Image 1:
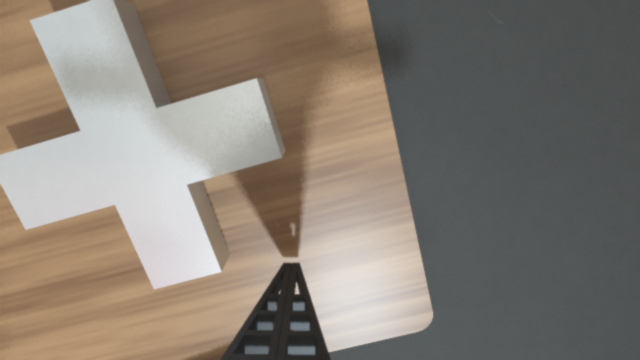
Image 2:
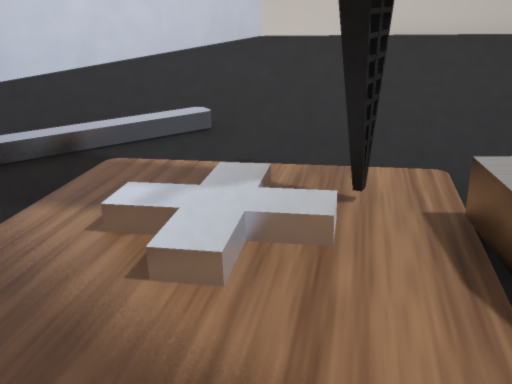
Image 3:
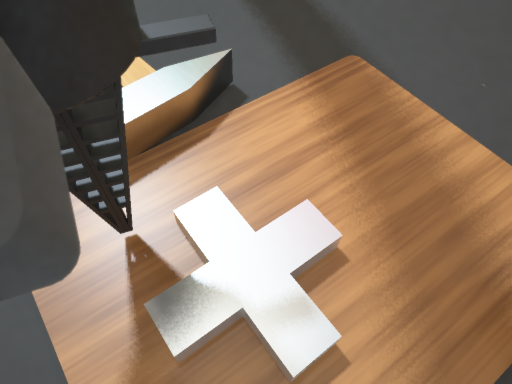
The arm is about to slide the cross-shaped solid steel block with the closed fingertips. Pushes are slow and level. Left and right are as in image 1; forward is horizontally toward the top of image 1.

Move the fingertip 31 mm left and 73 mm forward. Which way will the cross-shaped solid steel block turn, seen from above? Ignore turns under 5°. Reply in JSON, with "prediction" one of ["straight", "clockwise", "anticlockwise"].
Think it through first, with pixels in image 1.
The push goes from (291, 267) to (202, 90).
In image 1, it goes mostly up.
The center of mass is at (144, 154).
The push's line passes right of the center of mass.
Pushing up, right of the center of mass, turns it counterclockwise.
Answer: {"prediction": "anticlockwise"}
